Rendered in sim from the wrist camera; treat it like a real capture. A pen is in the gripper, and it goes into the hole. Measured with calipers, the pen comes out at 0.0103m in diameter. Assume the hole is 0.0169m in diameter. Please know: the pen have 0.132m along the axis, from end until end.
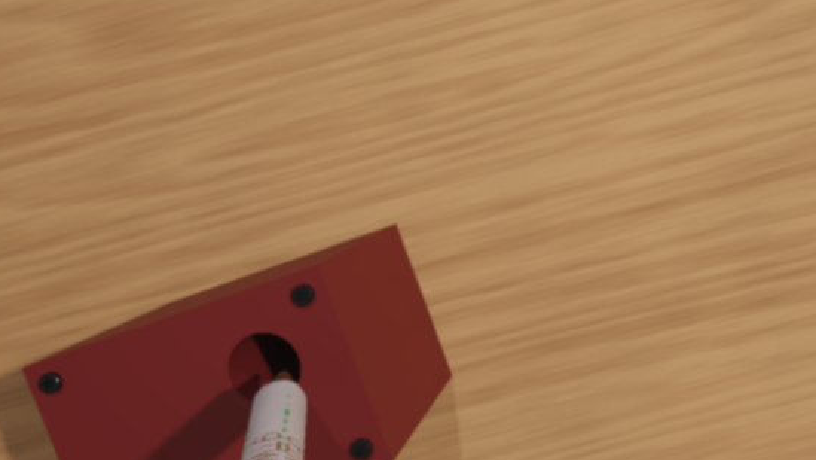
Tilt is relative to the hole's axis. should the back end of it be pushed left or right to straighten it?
left
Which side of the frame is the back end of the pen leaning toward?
Right
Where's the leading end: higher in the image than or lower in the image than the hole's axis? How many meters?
higher, 0.0003 m
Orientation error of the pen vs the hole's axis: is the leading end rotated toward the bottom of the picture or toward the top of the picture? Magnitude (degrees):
up, 3 deg
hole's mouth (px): x=264, y=368
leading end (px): x=284, y=370
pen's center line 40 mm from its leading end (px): x=275, y=441
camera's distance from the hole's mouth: 23.7 cm
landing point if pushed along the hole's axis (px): x=289, y=367
